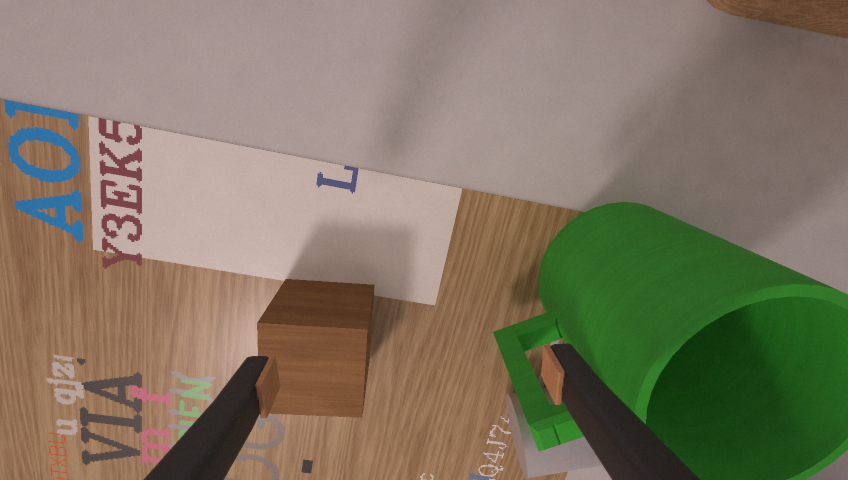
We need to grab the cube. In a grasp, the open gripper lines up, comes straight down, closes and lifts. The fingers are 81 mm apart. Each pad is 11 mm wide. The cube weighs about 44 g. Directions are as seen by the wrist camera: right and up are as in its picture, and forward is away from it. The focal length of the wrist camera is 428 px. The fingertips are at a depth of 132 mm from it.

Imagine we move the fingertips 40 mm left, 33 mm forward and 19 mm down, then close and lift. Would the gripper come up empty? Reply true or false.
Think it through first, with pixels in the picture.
Open fingertips: (202, 395) and (414, 385)
Their height above the table: 49 mm
Way in: clear.
Between the pads: nothing. They close 7 mm short of it.
Answer: true
